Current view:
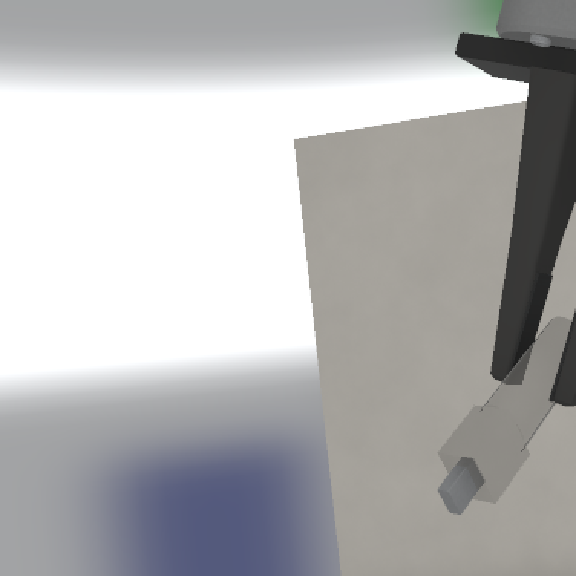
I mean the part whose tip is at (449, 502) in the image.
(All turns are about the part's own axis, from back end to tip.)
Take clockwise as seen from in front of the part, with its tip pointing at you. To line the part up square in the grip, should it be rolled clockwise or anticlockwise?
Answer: Clockwise

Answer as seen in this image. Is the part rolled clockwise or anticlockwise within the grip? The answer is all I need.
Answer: Anticlockwise

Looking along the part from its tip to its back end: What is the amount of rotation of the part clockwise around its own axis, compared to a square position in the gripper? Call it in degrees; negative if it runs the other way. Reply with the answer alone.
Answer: -17

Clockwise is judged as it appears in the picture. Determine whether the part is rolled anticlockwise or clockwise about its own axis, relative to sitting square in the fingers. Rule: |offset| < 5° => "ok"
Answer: Anticlockwise
